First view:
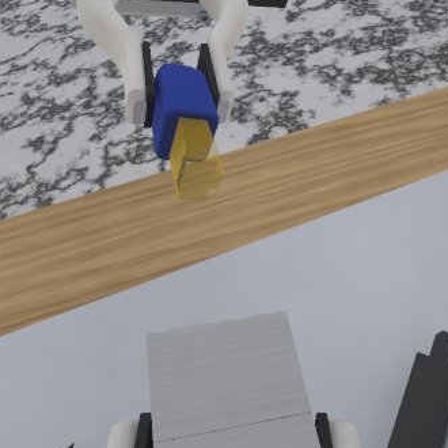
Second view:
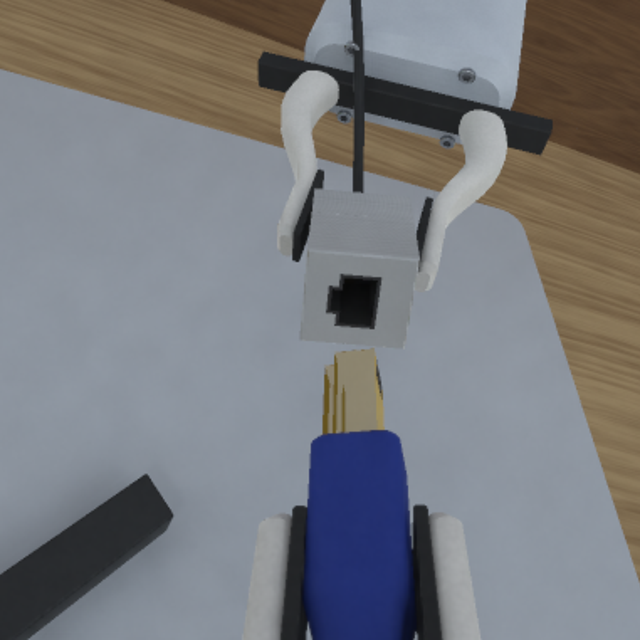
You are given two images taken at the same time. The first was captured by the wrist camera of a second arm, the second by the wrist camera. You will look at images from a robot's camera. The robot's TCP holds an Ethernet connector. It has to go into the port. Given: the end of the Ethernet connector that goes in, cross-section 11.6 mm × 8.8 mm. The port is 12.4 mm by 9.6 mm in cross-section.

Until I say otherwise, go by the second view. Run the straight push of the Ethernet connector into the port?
Not yet. Tilt the Ethernet connector's back end 12° nearer to the camera, pivoting on its tip. Turn it 14° clockwise, as seen from its back end. Move the Ethernet connector 9.9 mm further from the camera. Then slide it straight in.
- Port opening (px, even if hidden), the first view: (214, 346)
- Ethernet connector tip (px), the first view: (197, 180)
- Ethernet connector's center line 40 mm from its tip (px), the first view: (174, 82)
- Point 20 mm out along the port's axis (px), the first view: (199, 250)
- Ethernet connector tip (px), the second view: (359, 370)
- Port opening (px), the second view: (357, 302)
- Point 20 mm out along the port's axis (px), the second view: (358, 368)
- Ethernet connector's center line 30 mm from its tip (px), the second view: (361, 569)
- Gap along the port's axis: 30.9 mm
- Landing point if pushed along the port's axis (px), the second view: (358, 264)
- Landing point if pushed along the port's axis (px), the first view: (221, 325)
